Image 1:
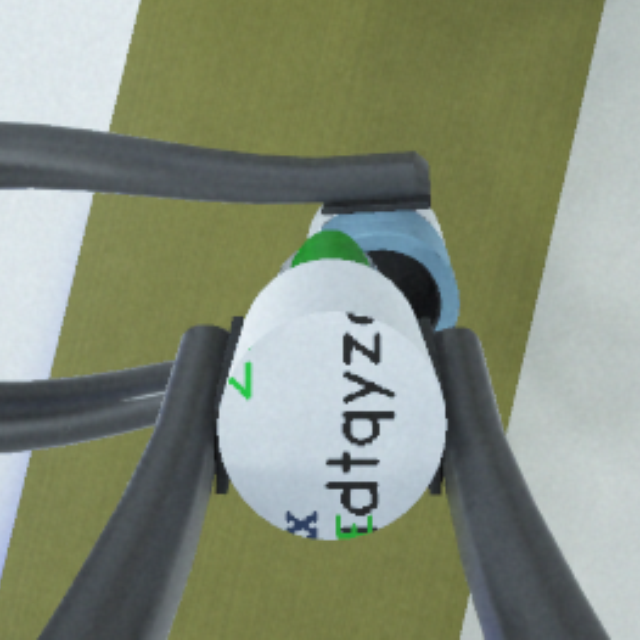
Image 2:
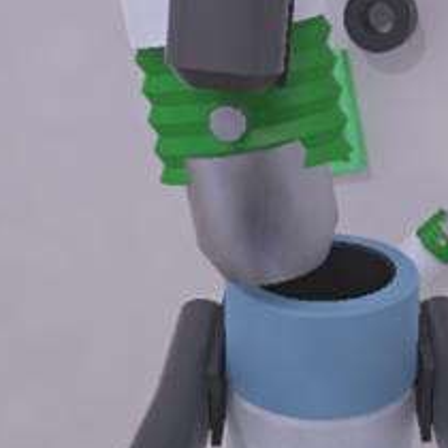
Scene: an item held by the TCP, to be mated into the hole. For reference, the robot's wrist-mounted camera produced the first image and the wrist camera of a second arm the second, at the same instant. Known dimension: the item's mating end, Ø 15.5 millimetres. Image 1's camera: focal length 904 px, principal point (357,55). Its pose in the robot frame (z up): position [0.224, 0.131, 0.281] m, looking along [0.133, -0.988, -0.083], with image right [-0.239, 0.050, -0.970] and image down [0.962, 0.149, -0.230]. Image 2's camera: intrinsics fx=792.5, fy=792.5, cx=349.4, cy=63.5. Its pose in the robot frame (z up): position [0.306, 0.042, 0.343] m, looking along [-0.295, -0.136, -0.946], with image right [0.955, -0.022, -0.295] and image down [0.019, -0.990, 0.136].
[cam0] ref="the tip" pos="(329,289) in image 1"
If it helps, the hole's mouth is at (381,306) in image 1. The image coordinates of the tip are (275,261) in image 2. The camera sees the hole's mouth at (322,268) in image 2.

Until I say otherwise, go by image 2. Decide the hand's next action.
Swing the item's rear end 11 degrees to the right and 2 degrees toward the viewer, pivoting on its tip. Shift the item 5 mm to the right and 7 mm away from the viewer. Then guide it straight in.
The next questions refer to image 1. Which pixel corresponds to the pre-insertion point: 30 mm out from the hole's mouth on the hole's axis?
(394,427)
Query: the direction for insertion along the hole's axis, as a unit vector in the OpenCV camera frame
[-0.02, -0.19, 0.98]
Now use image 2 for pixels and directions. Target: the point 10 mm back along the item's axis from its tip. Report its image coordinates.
(258,174)
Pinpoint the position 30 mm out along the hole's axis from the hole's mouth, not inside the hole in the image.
(325,17)
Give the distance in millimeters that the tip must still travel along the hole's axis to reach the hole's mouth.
4 mm
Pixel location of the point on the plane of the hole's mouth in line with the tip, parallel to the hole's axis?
(275,295)
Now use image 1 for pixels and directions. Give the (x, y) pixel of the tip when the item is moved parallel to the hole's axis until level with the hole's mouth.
(329,277)
